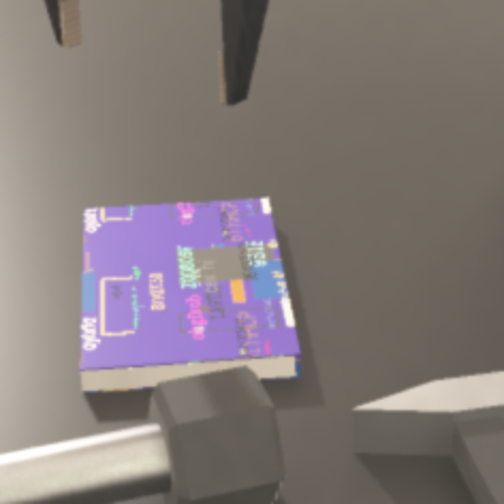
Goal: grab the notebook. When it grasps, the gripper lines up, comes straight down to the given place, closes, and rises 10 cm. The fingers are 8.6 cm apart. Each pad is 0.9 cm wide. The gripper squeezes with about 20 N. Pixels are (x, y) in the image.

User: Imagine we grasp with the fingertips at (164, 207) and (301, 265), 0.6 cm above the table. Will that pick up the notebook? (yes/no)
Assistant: no
